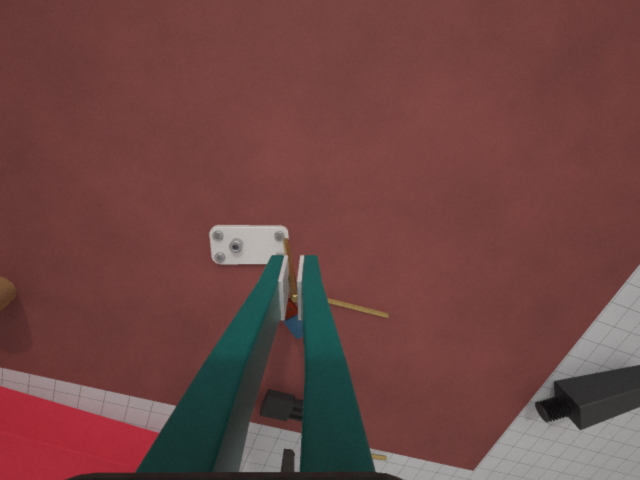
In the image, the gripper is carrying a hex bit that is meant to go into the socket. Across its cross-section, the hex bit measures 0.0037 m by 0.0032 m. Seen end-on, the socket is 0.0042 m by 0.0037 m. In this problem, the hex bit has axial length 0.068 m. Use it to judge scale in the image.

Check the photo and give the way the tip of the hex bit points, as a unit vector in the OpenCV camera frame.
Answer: [-0.16, -0.36, 0.92]
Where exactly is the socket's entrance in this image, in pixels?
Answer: [235, 247]
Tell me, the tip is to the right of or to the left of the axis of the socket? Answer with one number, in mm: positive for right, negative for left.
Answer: 28.1
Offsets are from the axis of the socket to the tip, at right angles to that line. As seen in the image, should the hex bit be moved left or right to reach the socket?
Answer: Left
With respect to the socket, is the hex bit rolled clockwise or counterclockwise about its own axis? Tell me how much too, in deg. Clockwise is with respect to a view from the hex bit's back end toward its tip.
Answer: Hard to tell from this view: probably between 14 degrees clockwise and 28 degrees counterclockwise. A closer look or another angle would help.
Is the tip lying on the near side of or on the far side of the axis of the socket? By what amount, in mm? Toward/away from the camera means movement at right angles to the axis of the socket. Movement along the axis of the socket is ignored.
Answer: near side, 14.0 mm
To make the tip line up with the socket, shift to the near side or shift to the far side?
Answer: far side
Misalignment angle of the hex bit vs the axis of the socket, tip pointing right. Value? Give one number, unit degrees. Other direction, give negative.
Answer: -5
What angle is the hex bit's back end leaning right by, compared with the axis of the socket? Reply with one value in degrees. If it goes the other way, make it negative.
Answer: 5
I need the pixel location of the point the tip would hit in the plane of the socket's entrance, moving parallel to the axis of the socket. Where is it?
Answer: [285, 239]
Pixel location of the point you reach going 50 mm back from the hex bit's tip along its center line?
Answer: [292, 278]
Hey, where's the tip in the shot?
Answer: [285, 240]
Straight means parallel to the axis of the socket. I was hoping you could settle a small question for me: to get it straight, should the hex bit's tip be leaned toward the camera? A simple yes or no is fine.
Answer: Yes
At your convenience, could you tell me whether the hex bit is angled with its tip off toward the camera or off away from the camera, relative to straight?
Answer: Away
